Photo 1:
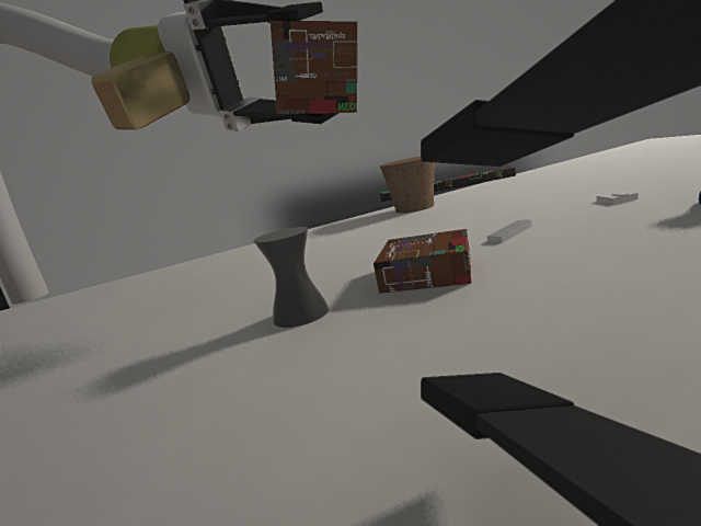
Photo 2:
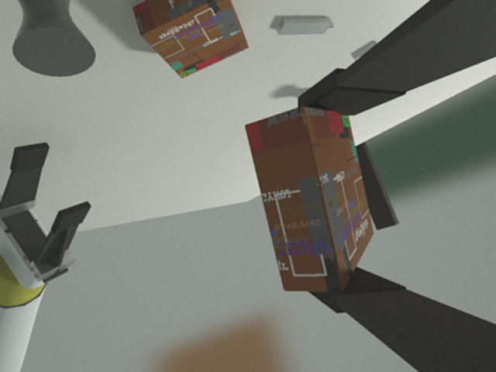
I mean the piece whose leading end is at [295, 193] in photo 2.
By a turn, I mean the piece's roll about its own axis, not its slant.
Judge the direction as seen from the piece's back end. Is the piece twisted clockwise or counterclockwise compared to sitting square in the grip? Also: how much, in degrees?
counterclockwise, 10.9 degrees
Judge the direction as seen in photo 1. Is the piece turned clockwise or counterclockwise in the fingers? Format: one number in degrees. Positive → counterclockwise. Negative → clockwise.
-10.9
